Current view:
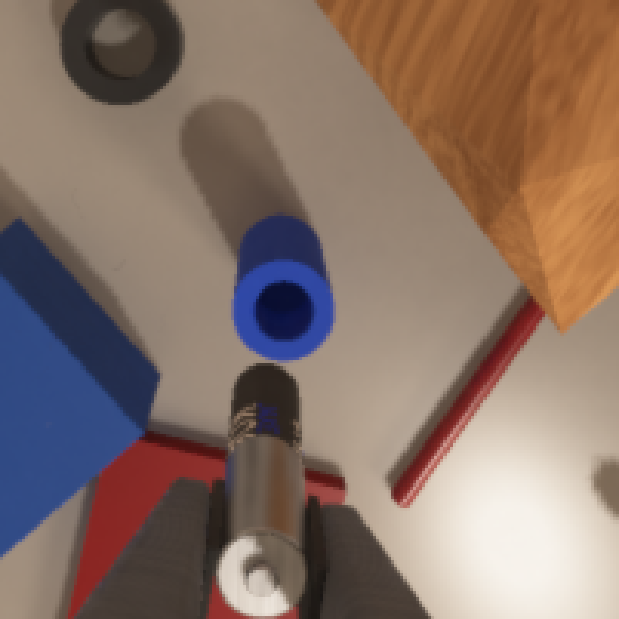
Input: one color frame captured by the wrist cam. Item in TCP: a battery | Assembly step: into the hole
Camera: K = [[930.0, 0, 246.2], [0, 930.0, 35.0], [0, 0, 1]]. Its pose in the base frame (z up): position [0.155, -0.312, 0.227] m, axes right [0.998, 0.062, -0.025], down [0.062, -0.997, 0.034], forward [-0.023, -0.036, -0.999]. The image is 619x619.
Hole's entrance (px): (283, 310)
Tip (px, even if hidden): (265, 394)
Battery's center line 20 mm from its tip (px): (264, 460)
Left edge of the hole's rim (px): (253, 311)
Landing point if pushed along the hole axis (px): (266, 307)
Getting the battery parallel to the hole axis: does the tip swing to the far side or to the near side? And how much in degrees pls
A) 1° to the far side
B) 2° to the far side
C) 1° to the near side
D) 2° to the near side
B
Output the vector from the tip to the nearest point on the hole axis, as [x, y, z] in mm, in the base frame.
[3.4, -0.5, 0.0]
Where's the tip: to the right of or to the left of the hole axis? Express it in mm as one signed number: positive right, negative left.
-3.3
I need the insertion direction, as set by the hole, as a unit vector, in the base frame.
[0.00, 0.00, -1.00]
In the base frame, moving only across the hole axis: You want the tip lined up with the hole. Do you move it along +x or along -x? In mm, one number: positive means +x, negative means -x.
+3.4
